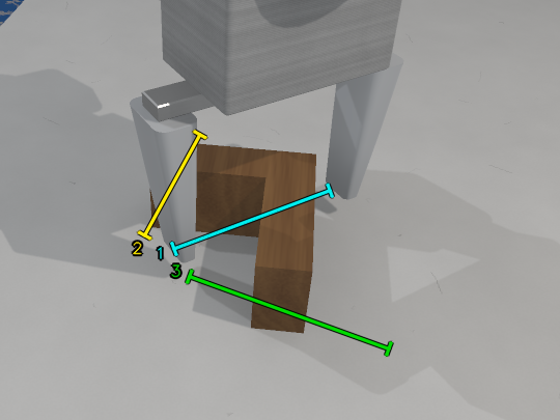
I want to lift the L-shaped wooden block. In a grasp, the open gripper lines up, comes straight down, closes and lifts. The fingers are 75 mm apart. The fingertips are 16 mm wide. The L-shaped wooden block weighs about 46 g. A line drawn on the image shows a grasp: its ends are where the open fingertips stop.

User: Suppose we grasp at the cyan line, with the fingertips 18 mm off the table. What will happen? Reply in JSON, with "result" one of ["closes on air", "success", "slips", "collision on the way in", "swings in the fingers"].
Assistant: {"result": "success"}
